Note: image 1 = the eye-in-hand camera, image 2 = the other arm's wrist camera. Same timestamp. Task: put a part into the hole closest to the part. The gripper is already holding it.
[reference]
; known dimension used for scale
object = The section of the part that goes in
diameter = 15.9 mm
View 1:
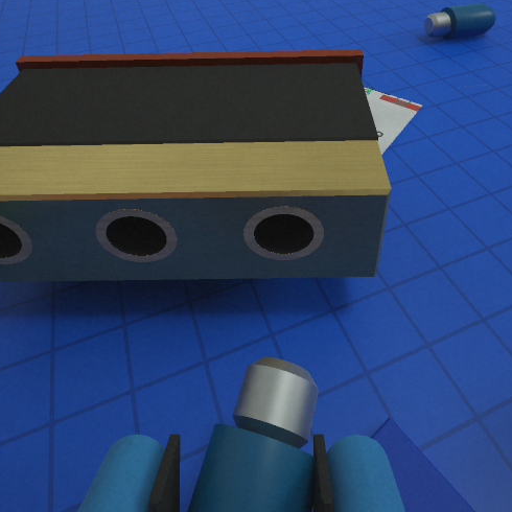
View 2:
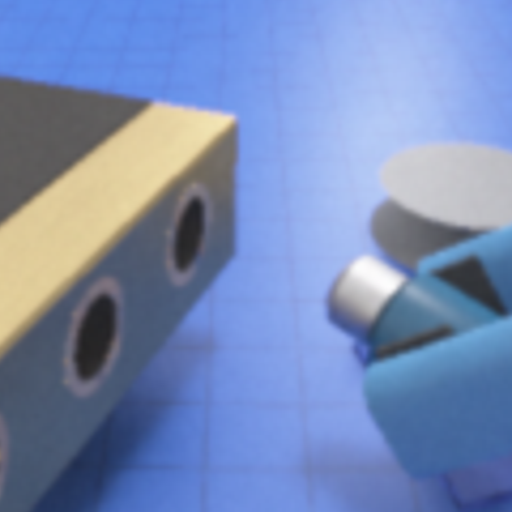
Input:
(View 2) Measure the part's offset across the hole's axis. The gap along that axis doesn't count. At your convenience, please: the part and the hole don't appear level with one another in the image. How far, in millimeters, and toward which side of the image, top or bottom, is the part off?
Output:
Toward the bottom, 3.2 mm
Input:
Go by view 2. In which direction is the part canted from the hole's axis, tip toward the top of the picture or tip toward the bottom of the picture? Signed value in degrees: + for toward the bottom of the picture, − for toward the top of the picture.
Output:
-18.9
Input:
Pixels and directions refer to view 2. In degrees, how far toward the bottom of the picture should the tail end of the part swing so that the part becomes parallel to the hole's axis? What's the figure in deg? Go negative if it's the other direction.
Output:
-18.9
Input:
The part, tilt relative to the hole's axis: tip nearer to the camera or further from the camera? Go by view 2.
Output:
further
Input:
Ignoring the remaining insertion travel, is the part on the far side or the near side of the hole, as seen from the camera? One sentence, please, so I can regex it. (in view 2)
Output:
It is on the far side.
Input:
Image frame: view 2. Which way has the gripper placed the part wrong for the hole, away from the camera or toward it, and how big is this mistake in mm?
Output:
Away from the camera, 1.9 mm.
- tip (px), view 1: (285, 367)
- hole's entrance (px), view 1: (283, 234)
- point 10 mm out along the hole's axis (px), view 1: (284, 265)
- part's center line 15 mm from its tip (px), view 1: (264, 449)
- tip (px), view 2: (341, 284)
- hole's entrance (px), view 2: (189, 234)
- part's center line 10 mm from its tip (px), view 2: (382, 309)
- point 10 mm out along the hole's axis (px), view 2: (234, 244)
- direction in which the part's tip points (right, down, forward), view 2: [-0.76, -0.48, 0.43]
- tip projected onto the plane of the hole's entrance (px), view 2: (189, 250)
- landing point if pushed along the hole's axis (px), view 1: (283, 243)
